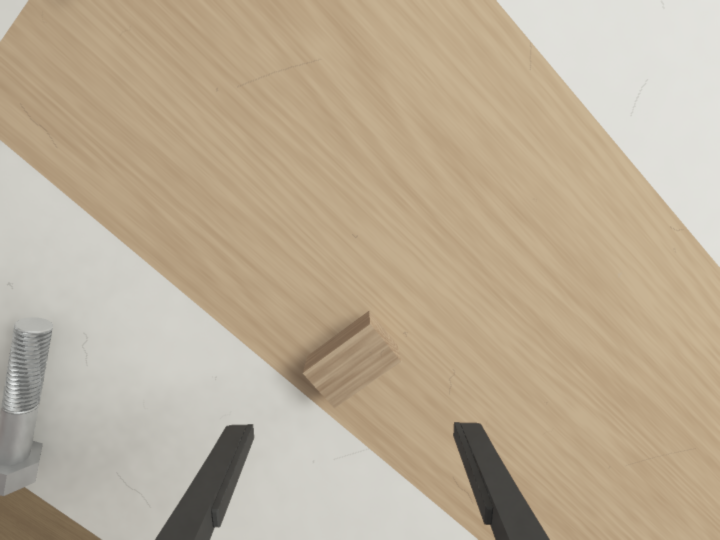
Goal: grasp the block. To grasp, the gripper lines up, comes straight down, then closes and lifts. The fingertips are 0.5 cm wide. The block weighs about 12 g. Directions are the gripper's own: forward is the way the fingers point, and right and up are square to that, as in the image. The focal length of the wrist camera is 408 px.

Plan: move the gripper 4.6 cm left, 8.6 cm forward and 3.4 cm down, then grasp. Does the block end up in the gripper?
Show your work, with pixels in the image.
Open fingertips: (213, 386) and (330, 385)
Their height above the table: 0.2 cm
Way in: a finger hits the block at (331, 398).
Answer: No.

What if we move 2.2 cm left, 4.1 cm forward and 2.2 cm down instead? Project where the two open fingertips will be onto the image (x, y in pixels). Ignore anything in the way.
(230, 415) and (379, 414)

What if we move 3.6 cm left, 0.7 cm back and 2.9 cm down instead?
(144, 519) and (342, 517)

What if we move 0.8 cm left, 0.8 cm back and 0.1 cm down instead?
(222, 450) and (433, 448)

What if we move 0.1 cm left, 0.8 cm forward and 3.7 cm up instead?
(250, 314) and (451, 312)

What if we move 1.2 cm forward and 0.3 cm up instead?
(262, 401) and (445, 399)

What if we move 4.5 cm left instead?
(116, 431) and (315, 429)
